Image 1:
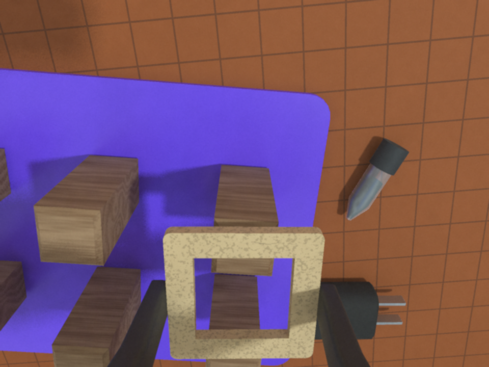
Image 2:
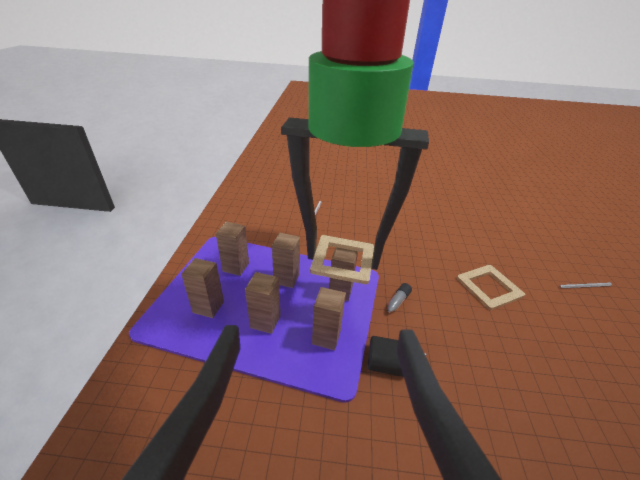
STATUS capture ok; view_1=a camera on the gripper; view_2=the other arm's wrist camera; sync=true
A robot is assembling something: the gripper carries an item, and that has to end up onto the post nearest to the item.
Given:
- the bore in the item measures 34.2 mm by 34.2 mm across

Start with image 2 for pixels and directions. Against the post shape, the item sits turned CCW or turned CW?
CCW
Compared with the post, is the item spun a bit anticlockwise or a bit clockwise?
anticlockwise
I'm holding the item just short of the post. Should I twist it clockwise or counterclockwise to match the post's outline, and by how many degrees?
Clockwise, 4 degrees.
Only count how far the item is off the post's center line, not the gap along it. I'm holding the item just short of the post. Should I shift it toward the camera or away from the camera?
I should shift it away from the camera.
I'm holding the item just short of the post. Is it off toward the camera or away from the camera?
It's off toward the camera.
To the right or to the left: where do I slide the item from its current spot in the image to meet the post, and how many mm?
To the right, 1 mm
